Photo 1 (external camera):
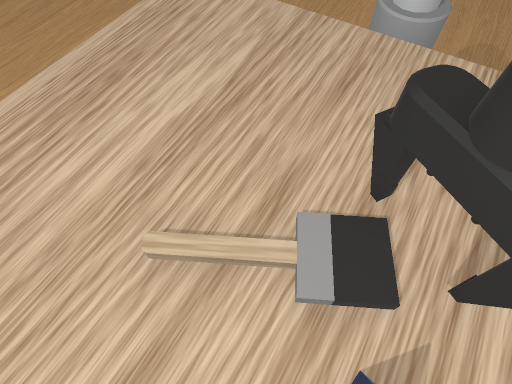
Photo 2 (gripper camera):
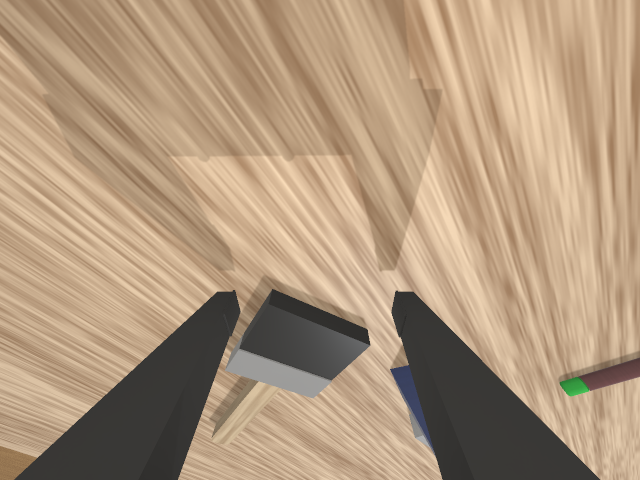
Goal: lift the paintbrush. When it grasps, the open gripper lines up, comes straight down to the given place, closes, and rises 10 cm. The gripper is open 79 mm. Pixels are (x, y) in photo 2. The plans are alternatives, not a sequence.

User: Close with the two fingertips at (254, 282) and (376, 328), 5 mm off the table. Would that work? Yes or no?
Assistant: No

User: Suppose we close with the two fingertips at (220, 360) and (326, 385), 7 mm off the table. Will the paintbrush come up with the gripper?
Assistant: Yes

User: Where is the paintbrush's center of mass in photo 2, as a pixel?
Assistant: (274, 373)

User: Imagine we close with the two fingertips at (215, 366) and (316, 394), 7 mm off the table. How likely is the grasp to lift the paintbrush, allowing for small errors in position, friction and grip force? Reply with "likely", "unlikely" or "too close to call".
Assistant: likely

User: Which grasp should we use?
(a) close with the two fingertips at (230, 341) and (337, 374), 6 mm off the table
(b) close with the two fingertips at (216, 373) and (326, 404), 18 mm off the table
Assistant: (a)

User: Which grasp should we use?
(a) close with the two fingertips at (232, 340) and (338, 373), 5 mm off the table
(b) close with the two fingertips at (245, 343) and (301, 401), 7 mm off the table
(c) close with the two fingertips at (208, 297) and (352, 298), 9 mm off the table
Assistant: (a)
